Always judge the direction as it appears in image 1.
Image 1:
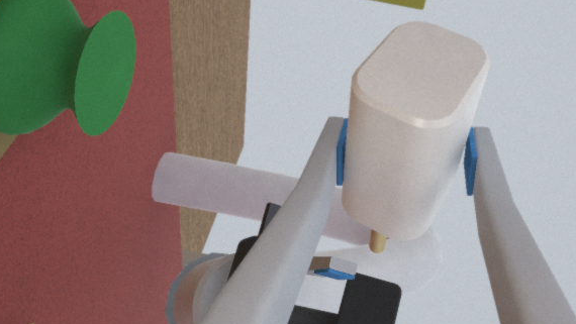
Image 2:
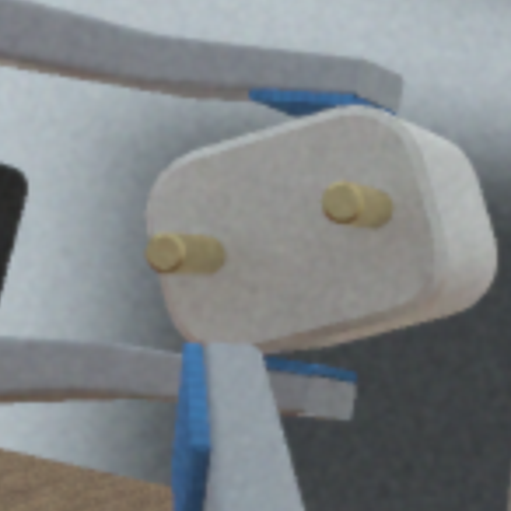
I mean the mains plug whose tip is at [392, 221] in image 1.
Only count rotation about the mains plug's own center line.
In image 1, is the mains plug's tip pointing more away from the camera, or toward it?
away

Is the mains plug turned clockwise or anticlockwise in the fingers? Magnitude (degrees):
24° clockwise
